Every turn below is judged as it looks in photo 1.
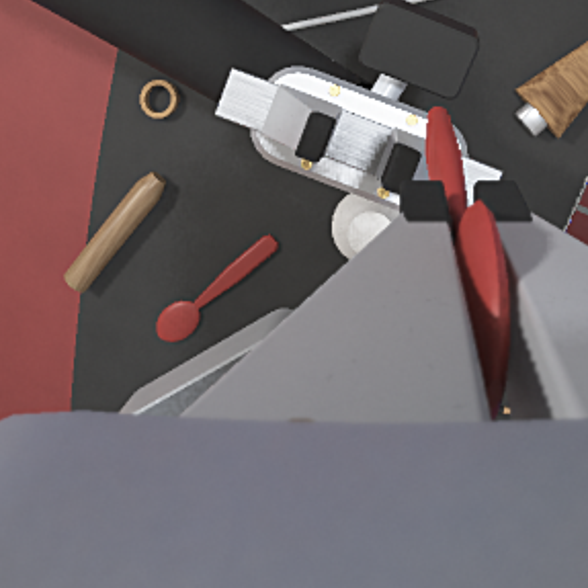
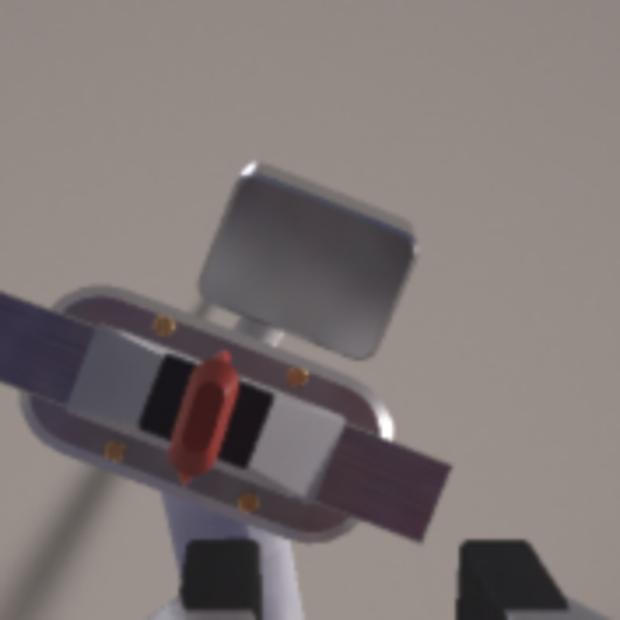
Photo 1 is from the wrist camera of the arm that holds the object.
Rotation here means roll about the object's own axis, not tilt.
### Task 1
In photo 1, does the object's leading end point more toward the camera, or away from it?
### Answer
Away
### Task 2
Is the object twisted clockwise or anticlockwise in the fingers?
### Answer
Clockwise
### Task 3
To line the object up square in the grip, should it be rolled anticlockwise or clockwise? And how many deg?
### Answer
Anticlockwise, 4 deg
